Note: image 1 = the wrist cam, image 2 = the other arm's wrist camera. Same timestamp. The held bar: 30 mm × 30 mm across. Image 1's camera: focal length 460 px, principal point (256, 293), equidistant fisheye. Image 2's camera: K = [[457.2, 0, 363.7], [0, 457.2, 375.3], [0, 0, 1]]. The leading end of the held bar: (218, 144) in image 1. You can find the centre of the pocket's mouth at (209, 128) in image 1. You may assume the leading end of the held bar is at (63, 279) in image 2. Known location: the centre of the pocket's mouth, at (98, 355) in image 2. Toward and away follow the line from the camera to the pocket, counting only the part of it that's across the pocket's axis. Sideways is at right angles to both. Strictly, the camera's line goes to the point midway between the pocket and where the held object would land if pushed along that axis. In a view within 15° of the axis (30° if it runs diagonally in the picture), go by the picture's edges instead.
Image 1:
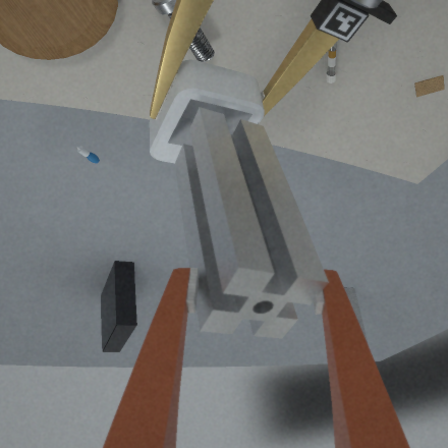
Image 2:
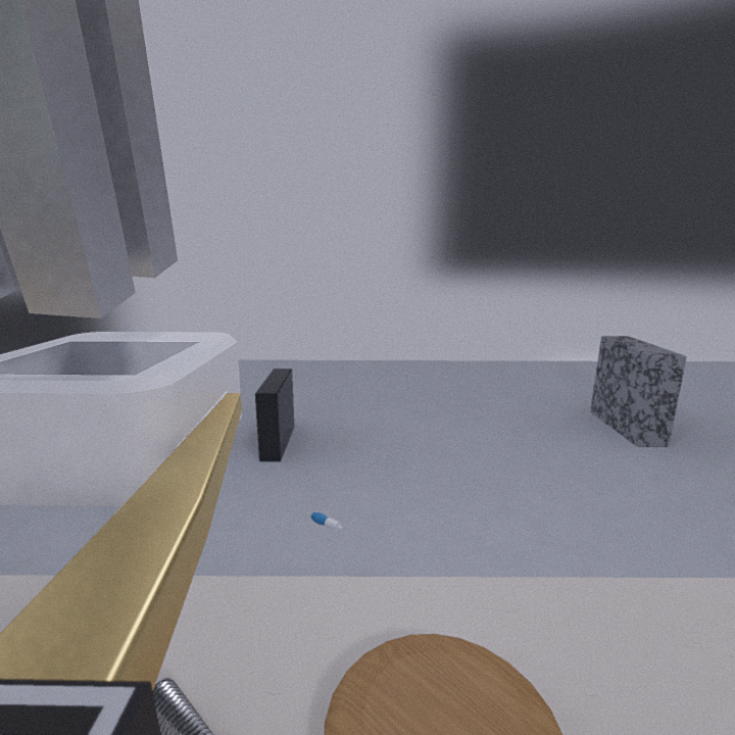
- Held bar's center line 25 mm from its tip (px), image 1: (227, 178)
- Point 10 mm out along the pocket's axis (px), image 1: (210, 144)
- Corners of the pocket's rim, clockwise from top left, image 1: (190, 98), (252, 114), (224, 154), (167, 143)
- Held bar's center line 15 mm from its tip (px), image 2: (37, 191)
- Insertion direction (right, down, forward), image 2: [0.00, 0.97, 0.26]
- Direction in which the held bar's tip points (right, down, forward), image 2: [-0.06, 0.86, 0.51]
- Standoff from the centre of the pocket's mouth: 16 mm
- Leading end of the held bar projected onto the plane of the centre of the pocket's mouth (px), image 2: (76, 362)
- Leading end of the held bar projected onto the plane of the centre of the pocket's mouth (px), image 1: (215, 119)
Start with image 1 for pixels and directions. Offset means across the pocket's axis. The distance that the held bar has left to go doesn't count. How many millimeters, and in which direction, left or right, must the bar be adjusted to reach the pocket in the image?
3 mm, left
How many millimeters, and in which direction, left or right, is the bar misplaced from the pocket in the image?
3 mm, right
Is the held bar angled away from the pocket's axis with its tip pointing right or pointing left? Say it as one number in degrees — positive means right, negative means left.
-4
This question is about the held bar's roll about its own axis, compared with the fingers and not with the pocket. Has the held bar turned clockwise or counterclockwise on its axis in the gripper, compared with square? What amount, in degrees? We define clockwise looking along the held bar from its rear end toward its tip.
25 deg clockwise
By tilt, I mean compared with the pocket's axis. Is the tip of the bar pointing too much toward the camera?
No
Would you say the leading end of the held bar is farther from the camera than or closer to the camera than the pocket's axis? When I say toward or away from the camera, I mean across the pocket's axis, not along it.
Closer
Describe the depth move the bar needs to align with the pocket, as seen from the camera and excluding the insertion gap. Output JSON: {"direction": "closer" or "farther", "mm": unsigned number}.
{"direction": "farther", "mm": 6}
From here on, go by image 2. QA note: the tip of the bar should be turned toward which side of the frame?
Left
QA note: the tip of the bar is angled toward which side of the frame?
Right
